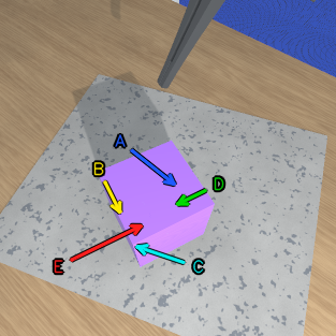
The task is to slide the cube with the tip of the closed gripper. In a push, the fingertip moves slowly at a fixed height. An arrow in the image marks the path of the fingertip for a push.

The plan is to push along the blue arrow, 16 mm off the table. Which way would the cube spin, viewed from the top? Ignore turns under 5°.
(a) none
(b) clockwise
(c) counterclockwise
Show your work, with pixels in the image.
The push goes from [132, 150] to [173, 183].
In the image, it goes mostly right.
The center of mass is at [155, 205]. Projected to the push's height, it's at [155, 213].
The push's line passes above the center of mass.
Pushing right, above the center of mass, turns it clockwise.
Answer: b
